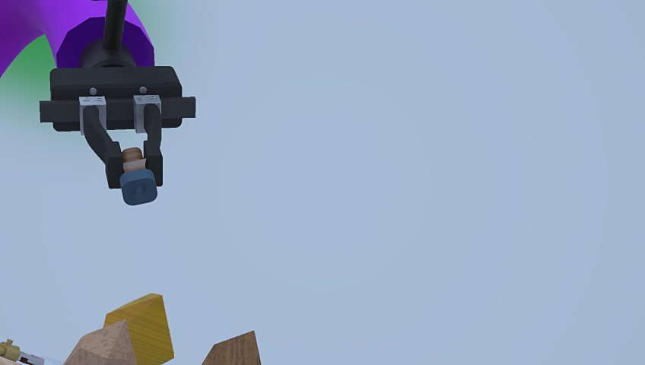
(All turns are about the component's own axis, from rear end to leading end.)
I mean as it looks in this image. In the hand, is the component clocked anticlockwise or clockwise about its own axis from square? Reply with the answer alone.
anticlockwise

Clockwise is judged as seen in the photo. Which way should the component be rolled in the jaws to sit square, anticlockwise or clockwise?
clockwise
